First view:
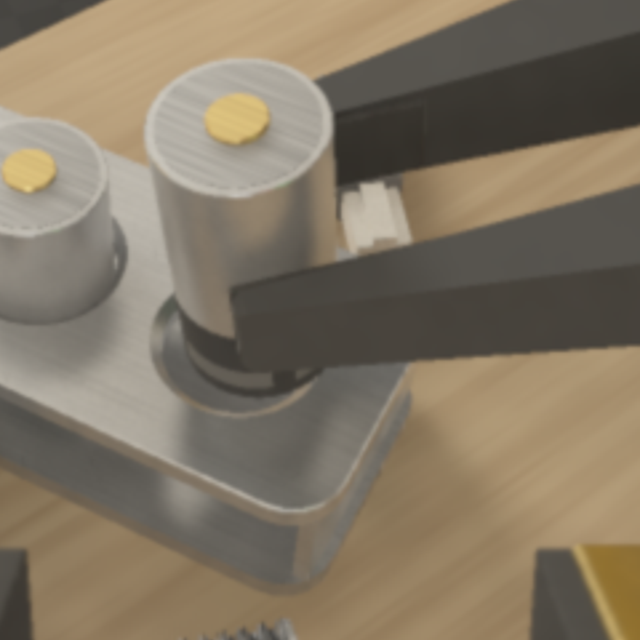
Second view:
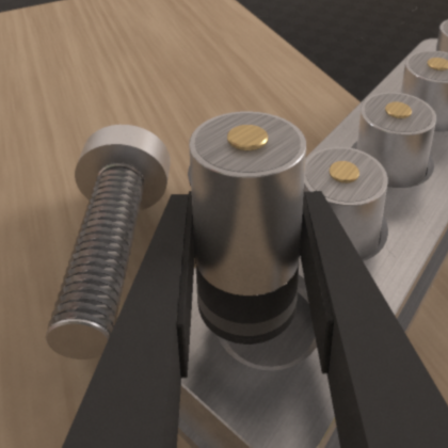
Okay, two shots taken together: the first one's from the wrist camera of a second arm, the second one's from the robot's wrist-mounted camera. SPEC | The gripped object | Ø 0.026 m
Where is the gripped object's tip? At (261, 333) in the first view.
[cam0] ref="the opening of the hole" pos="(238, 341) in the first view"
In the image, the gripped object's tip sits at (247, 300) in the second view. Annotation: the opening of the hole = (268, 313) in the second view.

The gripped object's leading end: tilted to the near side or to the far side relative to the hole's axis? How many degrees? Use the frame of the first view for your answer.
0°
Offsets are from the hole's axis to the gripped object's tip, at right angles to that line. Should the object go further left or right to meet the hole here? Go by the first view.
left
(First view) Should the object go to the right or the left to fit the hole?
It should go to the left.
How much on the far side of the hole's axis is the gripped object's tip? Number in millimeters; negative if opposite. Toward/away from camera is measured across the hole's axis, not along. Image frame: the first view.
-5
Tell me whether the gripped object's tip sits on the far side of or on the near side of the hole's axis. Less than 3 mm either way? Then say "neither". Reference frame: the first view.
near side
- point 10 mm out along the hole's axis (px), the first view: (239, 307)
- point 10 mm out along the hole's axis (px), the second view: (268, 290)
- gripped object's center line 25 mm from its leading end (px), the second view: (247, 226)
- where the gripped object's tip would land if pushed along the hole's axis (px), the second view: (248, 322)
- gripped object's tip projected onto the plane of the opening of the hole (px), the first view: (259, 366)
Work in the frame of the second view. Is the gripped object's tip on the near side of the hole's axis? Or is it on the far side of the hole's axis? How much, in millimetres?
3 mm to the near side
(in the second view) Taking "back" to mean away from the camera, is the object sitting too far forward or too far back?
too far forward
